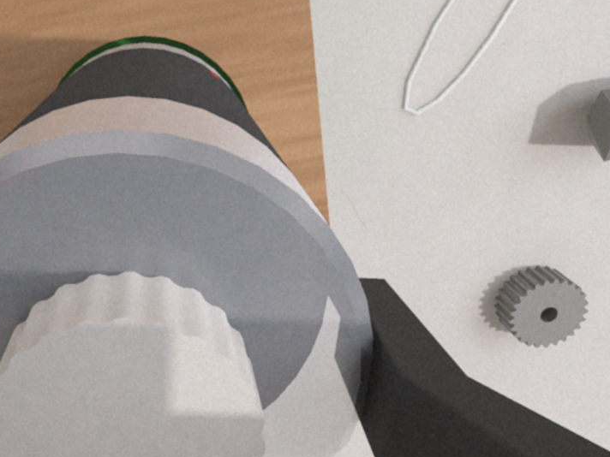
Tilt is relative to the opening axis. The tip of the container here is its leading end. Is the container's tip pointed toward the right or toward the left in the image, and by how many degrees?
Toward the left, 2.1°
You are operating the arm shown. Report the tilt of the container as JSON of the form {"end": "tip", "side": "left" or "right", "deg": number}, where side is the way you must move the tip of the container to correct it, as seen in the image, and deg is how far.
{"end": "tip", "side": "right", "deg": 2.1}
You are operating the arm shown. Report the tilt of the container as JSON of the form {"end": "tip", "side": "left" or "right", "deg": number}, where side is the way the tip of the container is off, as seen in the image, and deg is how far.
{"end": "tip", "side": "left", "deg": 2.1}
